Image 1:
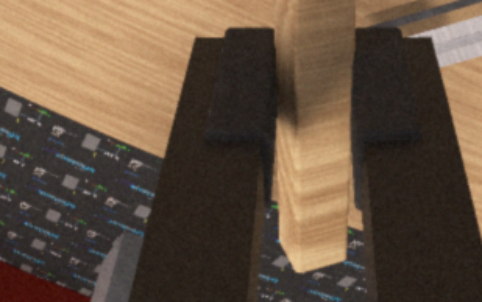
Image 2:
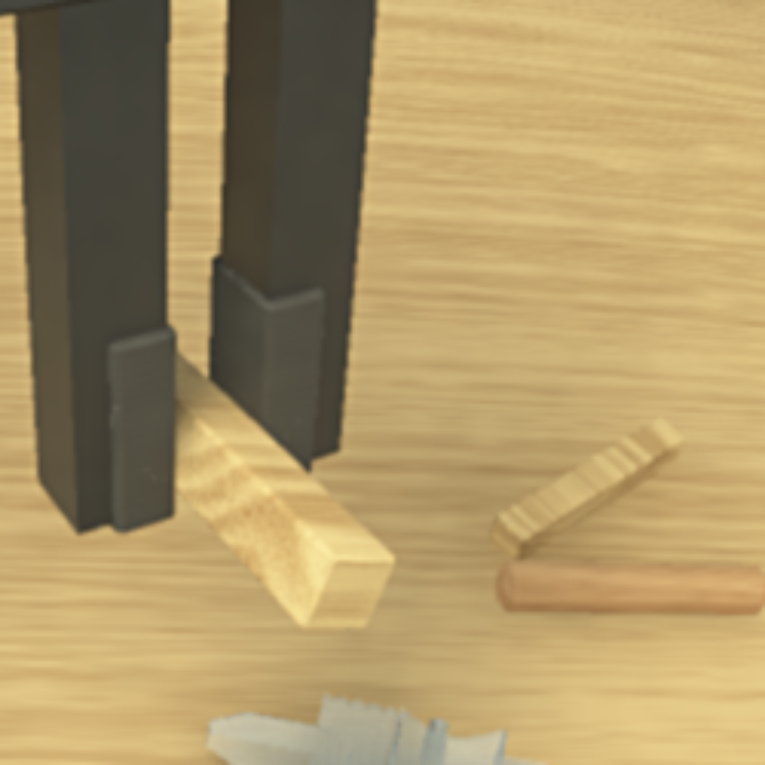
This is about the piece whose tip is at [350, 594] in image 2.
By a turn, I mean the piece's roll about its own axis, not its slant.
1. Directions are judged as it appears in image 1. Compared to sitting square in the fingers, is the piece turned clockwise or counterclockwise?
counterclockwise

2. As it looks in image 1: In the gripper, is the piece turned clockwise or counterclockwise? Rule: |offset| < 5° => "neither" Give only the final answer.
counterclockwise

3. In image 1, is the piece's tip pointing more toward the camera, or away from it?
away
